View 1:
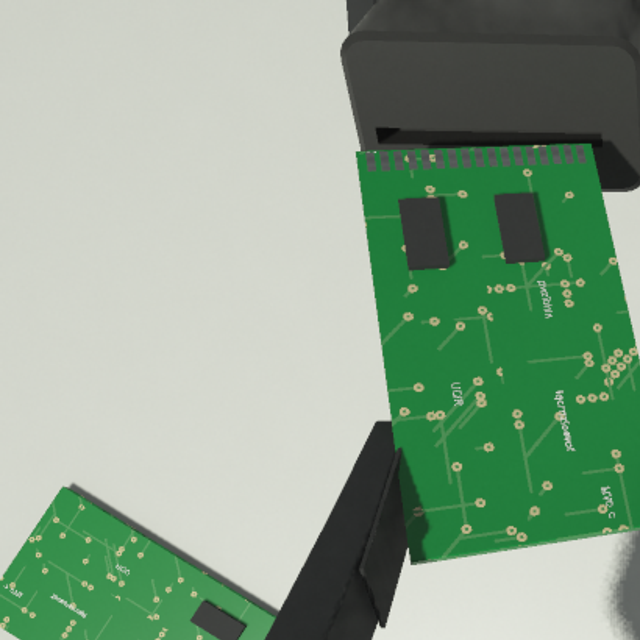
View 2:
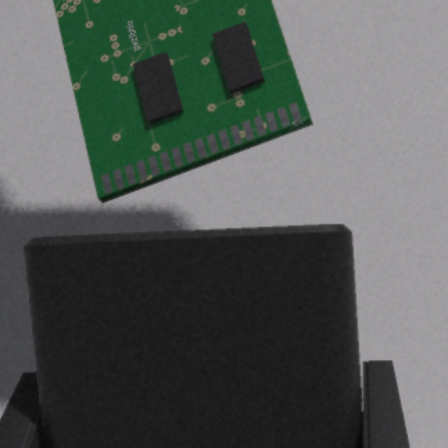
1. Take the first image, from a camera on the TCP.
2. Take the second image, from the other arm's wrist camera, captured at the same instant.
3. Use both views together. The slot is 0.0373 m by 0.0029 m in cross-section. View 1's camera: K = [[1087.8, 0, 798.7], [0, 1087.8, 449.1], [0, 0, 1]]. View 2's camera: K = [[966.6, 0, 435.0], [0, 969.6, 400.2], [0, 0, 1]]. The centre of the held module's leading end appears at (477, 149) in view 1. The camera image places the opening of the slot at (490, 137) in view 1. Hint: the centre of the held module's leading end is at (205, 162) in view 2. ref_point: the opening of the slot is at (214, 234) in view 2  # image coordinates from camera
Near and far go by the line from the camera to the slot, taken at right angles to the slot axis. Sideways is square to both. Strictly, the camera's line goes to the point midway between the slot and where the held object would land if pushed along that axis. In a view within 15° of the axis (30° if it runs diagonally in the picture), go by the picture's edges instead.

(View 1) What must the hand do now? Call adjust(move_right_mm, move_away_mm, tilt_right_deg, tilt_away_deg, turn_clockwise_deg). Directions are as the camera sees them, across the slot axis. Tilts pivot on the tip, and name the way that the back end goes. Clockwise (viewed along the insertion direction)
adjust(1.1, 2.4, -26, -21, -9)

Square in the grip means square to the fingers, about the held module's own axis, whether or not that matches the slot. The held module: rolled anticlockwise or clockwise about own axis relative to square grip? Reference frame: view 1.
clockwise

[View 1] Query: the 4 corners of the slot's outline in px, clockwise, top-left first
(374, 127), (601, 131), (602, 147), (378, 144)

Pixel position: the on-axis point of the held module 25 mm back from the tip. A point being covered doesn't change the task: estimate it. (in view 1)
(501, 284)

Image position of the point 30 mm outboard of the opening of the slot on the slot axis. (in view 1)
(455, 218)

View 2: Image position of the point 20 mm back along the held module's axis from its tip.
(178, 65)

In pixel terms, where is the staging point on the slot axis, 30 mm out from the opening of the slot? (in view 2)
(199, 41)

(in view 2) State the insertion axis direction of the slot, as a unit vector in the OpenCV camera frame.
[0.05, 0.99, 0.13]

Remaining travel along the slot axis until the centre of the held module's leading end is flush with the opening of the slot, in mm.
11.1 mm

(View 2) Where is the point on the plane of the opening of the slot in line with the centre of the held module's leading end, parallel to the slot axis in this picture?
(211, 233)

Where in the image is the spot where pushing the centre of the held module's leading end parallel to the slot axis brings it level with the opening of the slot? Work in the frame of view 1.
(489, 122)
